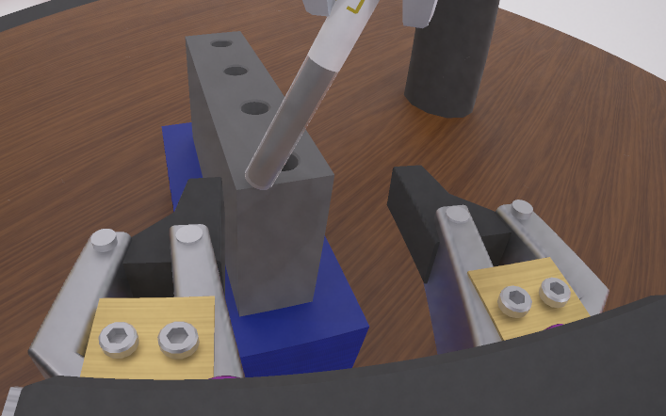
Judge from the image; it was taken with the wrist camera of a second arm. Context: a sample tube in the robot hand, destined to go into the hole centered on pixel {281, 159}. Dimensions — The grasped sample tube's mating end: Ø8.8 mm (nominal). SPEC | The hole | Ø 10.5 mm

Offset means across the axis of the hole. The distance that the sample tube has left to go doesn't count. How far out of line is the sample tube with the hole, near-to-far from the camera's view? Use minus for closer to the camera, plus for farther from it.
-13.1 mm
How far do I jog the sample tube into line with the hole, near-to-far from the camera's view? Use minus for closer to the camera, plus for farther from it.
+13.1 mm
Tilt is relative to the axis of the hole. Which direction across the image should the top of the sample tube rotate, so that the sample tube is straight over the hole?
Left
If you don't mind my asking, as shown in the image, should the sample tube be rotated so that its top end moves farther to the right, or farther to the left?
Its top end should move 23° farther to the left.
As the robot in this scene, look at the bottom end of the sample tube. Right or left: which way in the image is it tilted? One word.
left
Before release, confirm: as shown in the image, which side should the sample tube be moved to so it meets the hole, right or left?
Right
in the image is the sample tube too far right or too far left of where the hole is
too far left
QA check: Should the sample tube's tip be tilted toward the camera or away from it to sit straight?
The tip should be tilted 2° away from the camera.
